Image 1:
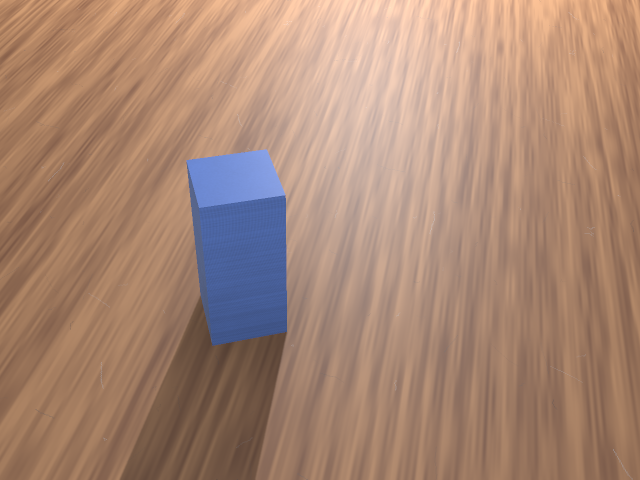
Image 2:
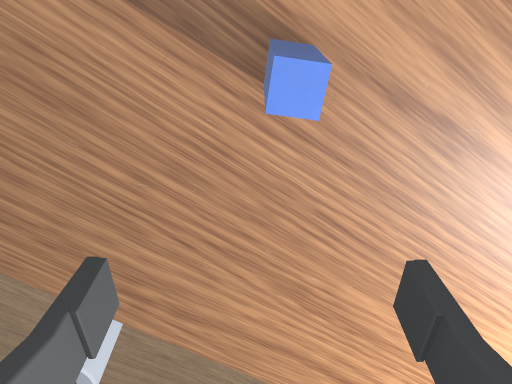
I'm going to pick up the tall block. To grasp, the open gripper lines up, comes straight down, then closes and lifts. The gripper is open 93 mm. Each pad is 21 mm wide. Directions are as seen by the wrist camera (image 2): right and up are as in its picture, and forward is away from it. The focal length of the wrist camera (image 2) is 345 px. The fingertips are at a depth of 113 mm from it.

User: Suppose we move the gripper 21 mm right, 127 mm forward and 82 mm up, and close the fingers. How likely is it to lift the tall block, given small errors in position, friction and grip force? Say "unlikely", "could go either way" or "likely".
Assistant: unlikely
